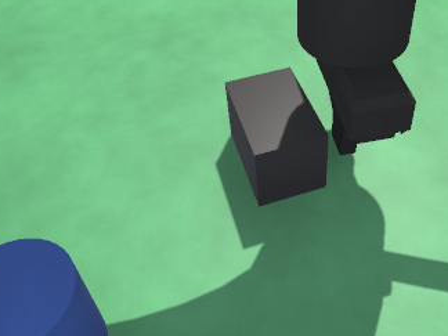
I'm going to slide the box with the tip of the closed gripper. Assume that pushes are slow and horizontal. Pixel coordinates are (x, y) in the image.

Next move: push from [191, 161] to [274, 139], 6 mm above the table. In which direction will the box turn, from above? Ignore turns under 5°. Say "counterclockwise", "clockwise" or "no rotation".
clockwise

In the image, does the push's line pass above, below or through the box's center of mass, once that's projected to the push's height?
Above it

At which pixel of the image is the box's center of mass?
[275, 134]

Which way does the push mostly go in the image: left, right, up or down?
right
